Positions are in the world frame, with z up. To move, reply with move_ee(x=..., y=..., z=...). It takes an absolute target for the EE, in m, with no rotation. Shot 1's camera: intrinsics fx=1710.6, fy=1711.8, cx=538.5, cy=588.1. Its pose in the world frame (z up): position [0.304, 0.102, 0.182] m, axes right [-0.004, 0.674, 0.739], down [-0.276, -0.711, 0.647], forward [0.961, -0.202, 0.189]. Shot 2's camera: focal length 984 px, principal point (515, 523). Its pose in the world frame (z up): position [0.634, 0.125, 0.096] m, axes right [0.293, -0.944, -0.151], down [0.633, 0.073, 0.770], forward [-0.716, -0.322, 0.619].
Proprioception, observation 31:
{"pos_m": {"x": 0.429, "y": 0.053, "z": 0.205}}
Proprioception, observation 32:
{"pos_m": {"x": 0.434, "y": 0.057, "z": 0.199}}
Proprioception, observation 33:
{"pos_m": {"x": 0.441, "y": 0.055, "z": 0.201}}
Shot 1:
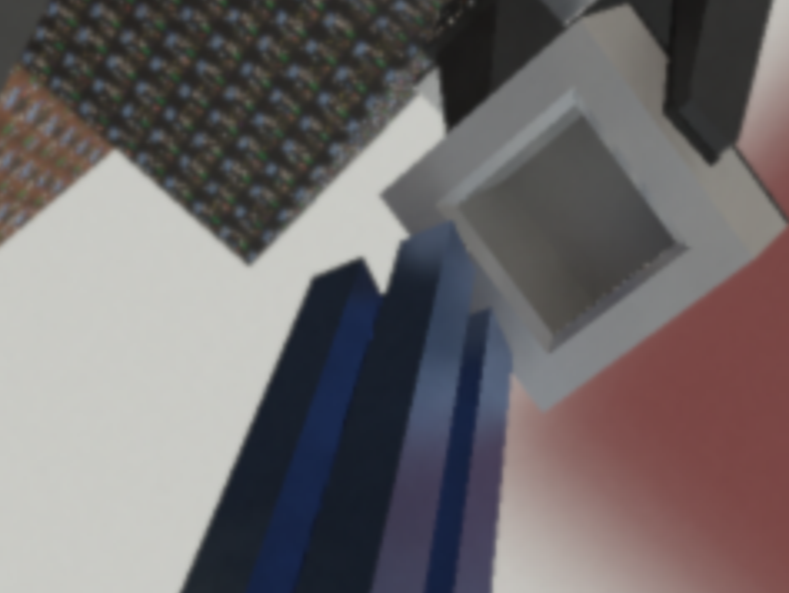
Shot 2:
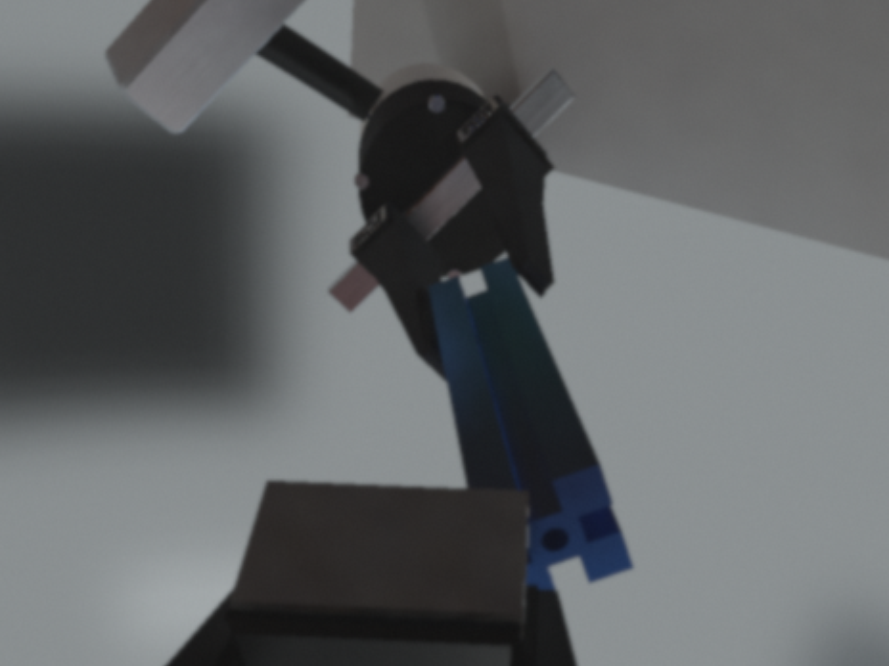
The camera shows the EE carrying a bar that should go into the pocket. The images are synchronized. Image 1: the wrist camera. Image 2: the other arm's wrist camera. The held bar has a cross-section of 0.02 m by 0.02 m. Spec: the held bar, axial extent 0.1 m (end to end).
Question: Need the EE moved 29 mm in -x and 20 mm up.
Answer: move_ee(x=0.412, y=0.055, z=0.221)
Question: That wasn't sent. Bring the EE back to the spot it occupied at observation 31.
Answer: move_ee(x=0.429, y=0.053, z=0.205)
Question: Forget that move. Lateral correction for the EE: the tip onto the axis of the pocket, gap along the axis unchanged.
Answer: move_ee(x=0.433, y=0.075, z=0.206)
